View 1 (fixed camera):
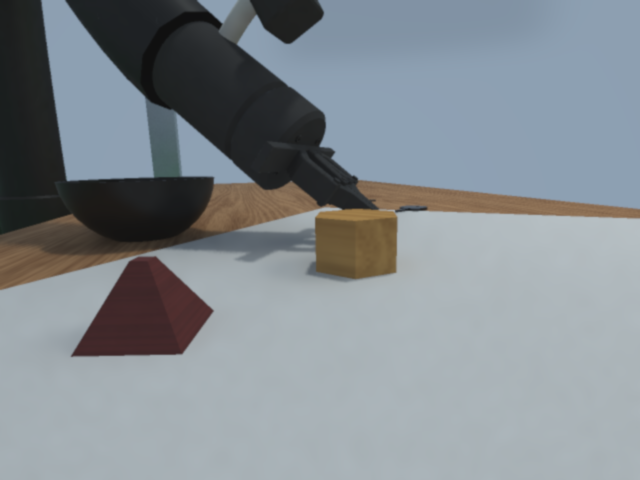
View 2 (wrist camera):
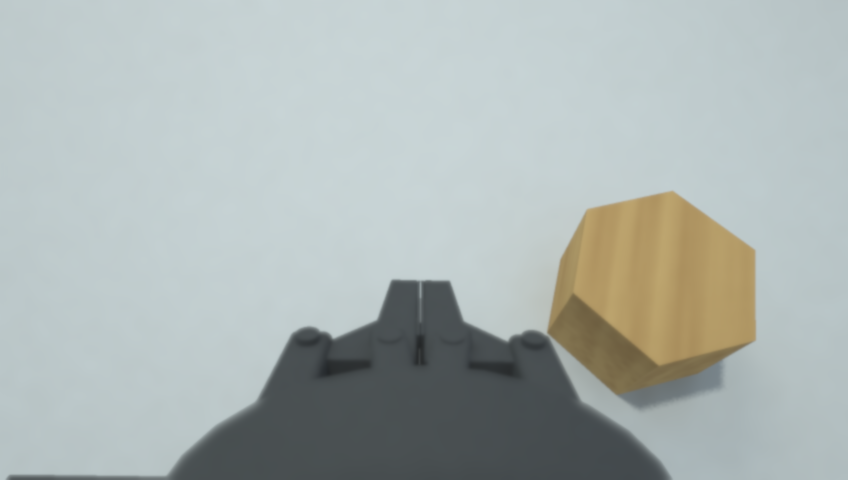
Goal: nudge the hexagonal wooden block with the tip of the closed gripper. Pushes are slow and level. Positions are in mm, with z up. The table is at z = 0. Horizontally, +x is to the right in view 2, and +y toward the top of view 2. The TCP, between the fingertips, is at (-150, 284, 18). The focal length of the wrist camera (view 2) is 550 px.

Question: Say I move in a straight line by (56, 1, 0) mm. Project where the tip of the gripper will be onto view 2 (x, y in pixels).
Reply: (653, 303)

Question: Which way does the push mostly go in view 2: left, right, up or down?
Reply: right

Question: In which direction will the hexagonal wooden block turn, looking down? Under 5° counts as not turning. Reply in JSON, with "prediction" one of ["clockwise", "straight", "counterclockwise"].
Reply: {"prediction": "counterclockwise"}
